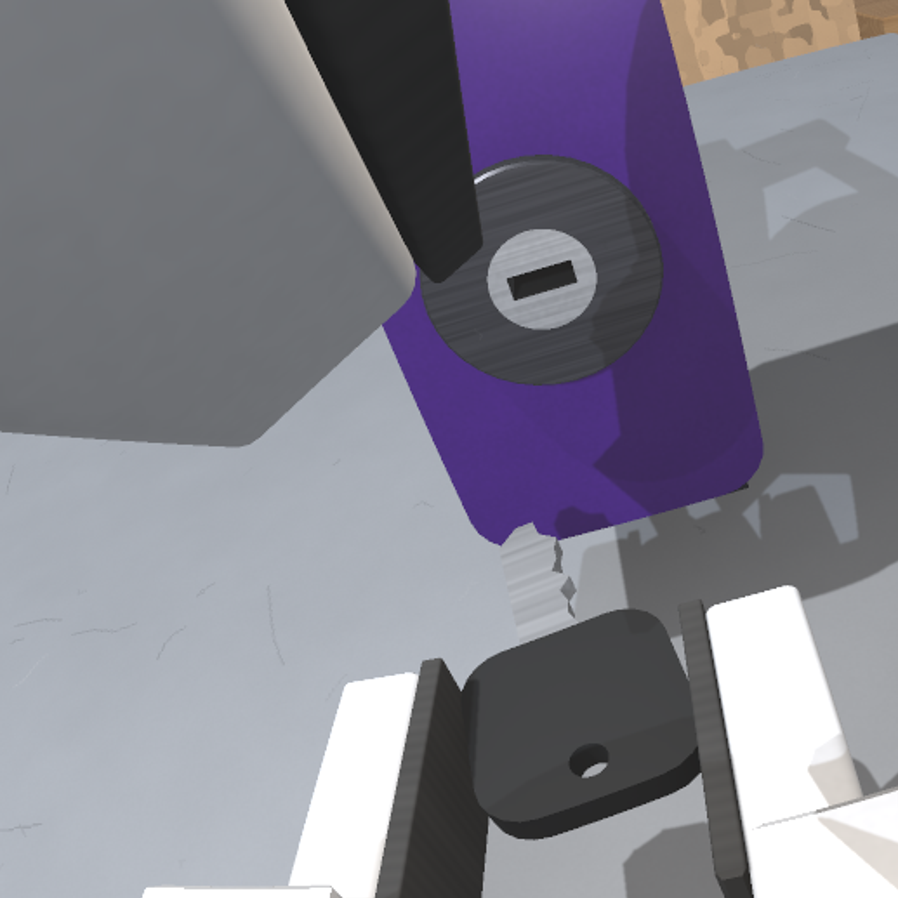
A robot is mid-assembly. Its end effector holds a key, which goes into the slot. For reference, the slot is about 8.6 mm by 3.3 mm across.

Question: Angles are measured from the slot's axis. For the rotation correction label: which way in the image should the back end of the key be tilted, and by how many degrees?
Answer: Left, 8°

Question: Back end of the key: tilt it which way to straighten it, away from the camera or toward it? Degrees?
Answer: Away from the camera, 4°

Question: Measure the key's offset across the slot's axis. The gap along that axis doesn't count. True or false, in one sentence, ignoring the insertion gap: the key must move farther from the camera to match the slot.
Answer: False, it must not move farther from the camera.

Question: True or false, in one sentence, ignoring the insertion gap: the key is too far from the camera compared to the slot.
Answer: True, it is too far from the camera.

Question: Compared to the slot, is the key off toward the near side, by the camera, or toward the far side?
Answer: Toward the far side, 31 mm.

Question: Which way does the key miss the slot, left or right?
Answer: left

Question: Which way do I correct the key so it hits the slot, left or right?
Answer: right
